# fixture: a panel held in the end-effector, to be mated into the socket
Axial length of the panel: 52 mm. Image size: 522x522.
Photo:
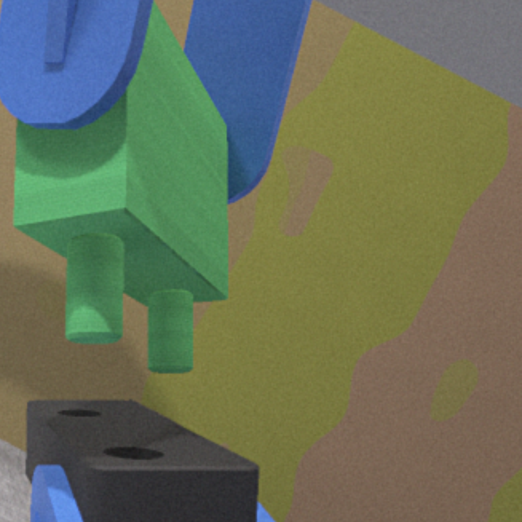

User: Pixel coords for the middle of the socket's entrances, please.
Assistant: (102, 430)
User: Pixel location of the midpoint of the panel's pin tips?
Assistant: (136, 358)
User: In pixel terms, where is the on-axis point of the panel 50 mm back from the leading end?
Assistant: (139, 82)
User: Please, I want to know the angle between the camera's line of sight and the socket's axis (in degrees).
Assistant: 79.6°
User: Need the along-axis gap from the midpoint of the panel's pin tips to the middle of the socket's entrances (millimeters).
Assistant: 14 mm
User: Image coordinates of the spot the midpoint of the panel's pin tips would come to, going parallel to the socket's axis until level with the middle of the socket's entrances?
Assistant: (134, 440)
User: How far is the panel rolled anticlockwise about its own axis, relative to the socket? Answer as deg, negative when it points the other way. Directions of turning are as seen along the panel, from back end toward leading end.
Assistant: -35.4
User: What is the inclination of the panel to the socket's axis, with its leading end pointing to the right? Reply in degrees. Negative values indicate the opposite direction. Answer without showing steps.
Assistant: +1.0
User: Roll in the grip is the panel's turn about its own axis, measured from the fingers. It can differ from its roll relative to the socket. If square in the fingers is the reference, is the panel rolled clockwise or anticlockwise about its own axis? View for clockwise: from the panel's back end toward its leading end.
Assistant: Anticlockwise
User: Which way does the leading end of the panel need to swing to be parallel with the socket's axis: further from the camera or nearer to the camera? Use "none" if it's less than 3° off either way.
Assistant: Further
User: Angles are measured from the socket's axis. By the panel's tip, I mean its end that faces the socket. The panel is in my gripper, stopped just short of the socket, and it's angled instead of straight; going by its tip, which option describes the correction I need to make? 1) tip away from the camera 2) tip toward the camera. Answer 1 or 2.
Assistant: 1
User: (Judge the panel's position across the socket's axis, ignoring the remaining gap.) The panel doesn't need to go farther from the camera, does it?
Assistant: Yes, it does.
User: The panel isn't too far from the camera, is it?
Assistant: No, it isn't.
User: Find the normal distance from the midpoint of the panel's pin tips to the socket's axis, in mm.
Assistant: 10 mm
